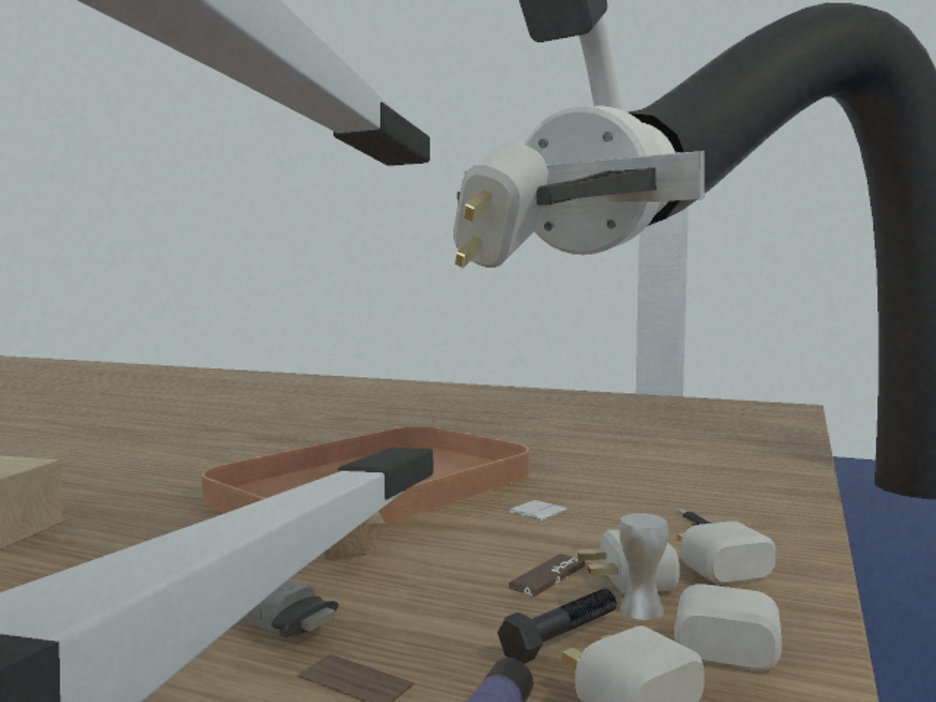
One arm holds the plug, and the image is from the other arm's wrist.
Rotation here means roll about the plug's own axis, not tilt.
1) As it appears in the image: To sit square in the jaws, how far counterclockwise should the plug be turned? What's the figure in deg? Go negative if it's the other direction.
27

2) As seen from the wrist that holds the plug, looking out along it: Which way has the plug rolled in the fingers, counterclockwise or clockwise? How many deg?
27° counterclockwise
